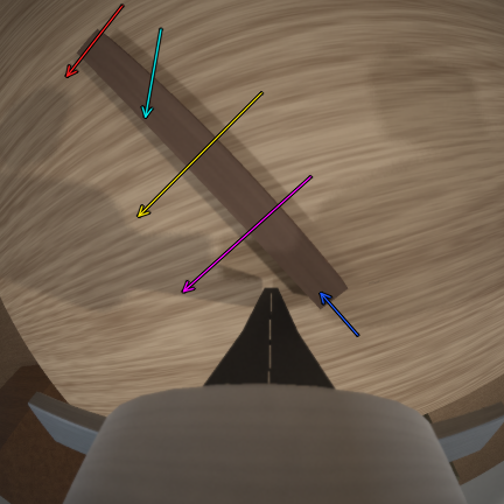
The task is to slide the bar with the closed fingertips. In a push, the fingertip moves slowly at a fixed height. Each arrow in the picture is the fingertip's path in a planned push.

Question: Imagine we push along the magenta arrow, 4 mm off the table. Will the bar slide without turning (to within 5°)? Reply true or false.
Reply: false
